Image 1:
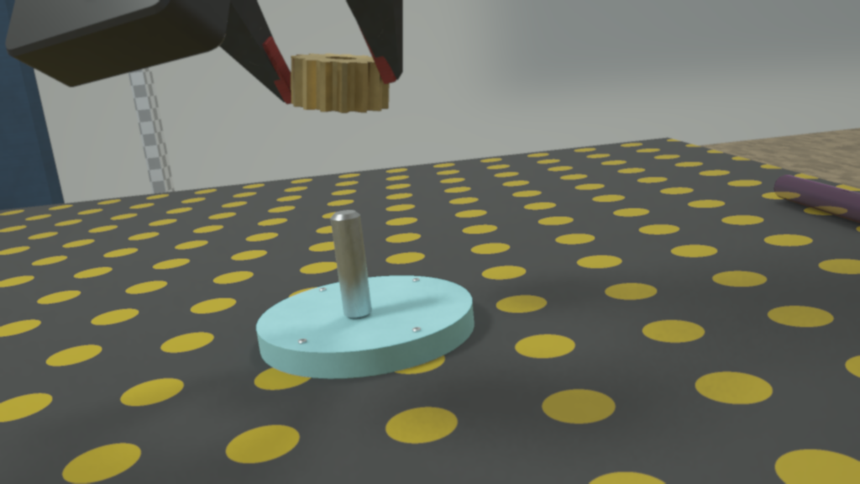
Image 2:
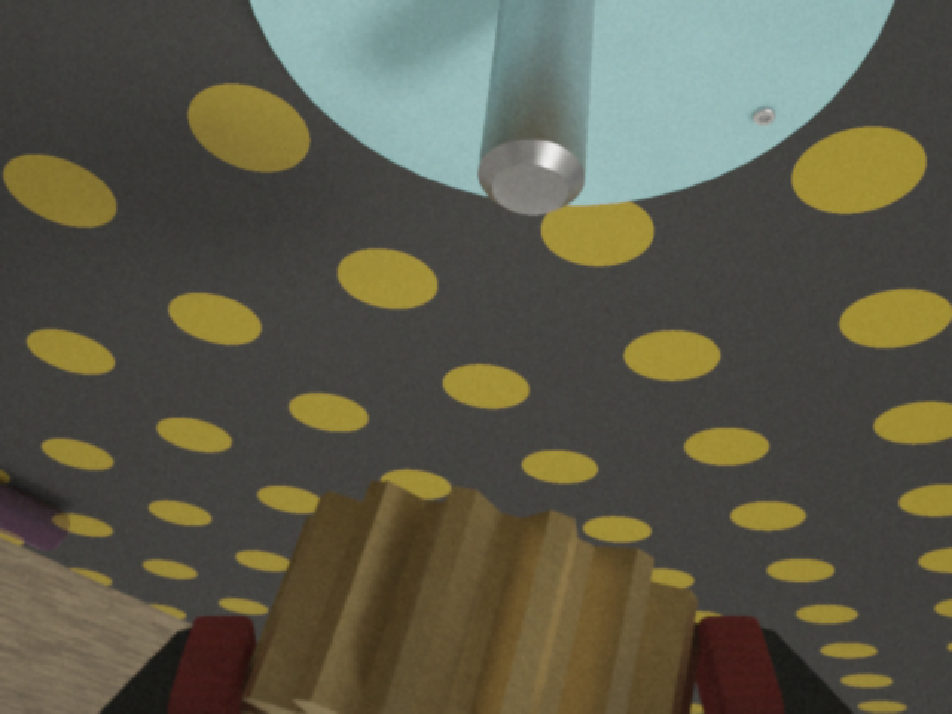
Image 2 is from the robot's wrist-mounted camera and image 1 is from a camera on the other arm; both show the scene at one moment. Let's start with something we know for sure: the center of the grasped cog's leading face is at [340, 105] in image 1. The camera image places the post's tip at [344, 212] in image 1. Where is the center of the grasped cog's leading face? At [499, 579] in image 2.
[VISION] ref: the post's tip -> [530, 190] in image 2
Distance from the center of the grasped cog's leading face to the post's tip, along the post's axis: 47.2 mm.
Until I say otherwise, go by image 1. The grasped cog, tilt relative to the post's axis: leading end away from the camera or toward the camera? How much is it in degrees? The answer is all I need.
5.7 deg away
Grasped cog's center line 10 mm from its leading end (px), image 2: [474, 670]
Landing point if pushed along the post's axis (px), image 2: [529, 237]
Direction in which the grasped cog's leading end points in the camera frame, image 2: [0.26, -0.82, 0.51]
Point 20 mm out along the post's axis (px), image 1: [338, 168]
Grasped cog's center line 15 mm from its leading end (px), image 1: [341, 71]
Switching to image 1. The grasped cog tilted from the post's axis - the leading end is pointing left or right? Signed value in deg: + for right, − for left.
-7.9
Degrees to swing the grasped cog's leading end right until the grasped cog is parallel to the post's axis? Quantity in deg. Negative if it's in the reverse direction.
+7.9
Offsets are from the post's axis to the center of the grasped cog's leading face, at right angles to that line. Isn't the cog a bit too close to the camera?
No
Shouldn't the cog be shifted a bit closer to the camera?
Yes
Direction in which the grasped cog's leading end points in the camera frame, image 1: [-0.05, 0.94, 0.33]
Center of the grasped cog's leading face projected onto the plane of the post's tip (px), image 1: [353, 207]
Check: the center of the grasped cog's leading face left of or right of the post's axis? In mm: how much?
4.5 mm right
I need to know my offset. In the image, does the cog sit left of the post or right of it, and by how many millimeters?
Right of it, 4.5 mm
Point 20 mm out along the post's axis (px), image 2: [517, 322]
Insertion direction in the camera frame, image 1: [0.10, 0.96, 0.25]
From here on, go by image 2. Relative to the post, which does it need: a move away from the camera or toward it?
toward
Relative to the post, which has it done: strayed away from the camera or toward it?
away
